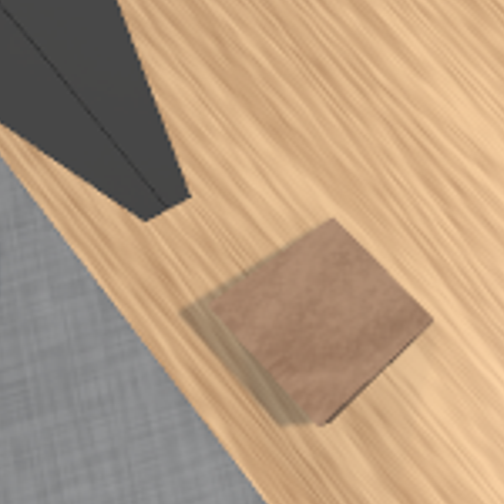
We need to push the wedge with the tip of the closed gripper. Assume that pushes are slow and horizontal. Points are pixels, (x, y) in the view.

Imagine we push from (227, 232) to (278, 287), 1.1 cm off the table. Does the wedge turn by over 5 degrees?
No.
